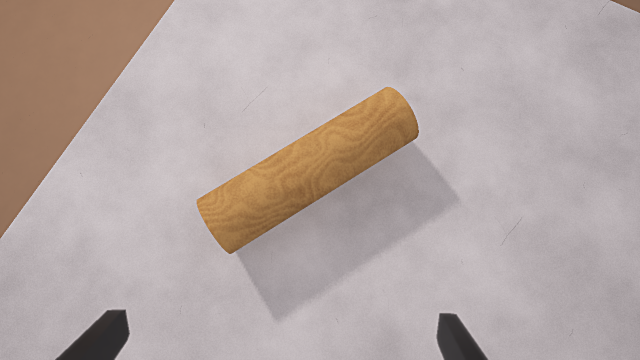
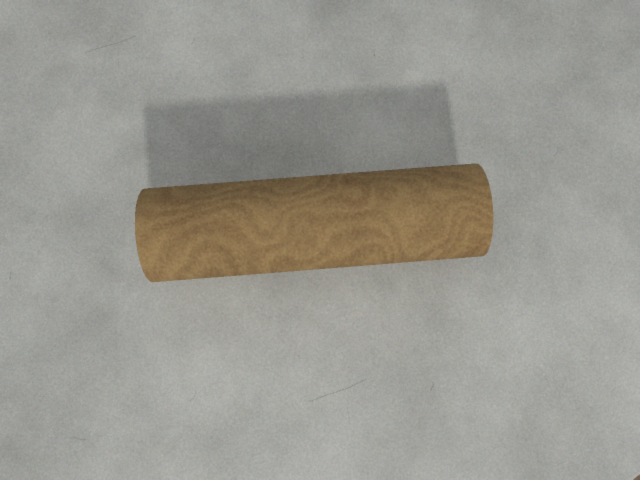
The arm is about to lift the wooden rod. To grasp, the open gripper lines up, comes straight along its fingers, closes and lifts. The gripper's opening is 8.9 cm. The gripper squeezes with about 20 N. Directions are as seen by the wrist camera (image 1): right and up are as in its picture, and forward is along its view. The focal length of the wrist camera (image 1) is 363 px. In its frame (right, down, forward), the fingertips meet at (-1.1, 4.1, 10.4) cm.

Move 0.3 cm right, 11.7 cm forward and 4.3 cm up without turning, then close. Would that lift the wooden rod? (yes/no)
no
